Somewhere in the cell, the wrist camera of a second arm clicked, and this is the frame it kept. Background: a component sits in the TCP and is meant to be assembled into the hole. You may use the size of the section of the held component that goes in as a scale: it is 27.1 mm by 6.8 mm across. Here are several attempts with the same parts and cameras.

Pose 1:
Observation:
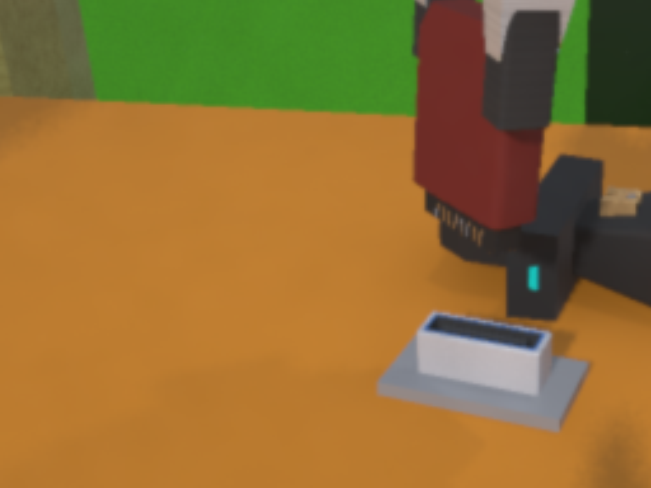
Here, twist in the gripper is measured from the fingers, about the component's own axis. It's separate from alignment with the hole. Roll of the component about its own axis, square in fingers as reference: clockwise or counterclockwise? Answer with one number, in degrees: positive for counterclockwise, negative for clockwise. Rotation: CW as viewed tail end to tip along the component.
16
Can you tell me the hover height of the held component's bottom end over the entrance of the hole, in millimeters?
29.2 mm

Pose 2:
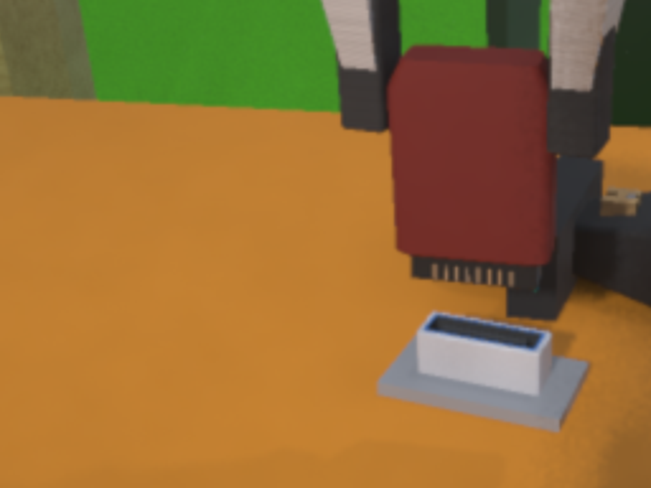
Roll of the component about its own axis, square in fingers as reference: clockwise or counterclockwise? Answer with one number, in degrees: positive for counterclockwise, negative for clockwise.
9
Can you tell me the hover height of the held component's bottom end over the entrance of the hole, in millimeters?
25.4 mm

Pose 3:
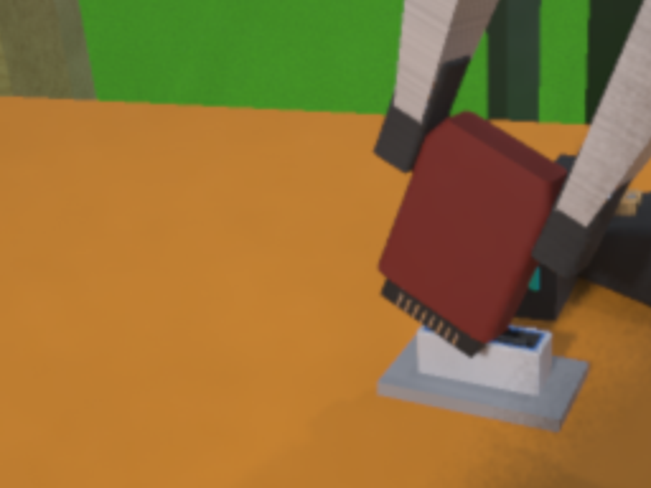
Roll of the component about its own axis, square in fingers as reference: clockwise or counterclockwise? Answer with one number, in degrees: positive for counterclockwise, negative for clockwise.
0
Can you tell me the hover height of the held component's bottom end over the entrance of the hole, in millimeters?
6.6 mm

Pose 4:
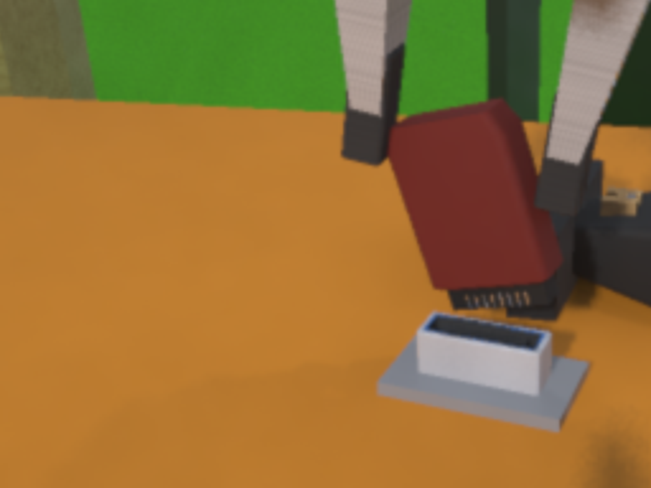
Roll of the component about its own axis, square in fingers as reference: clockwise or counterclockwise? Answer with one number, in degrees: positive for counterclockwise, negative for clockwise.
-11
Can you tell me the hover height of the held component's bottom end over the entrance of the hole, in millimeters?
4.8 mm

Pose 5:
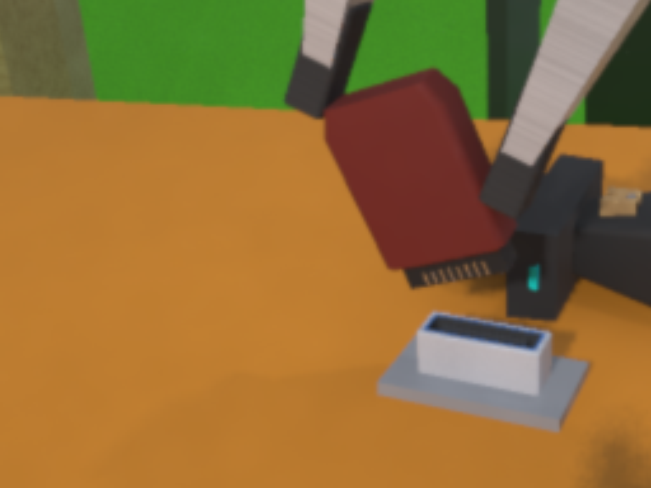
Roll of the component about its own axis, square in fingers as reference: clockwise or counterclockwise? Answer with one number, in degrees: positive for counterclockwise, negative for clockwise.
5
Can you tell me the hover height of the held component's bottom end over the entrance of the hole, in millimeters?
13.6 mm

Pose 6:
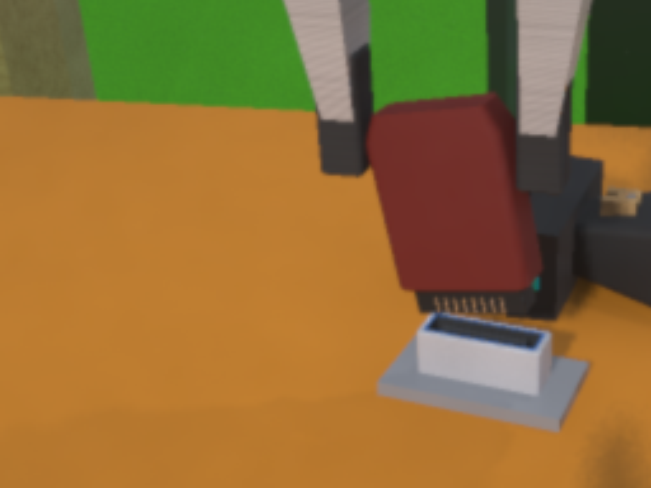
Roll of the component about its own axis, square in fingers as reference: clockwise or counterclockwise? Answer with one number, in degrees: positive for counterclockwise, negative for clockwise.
-8
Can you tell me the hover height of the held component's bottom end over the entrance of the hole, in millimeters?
10.3 mm
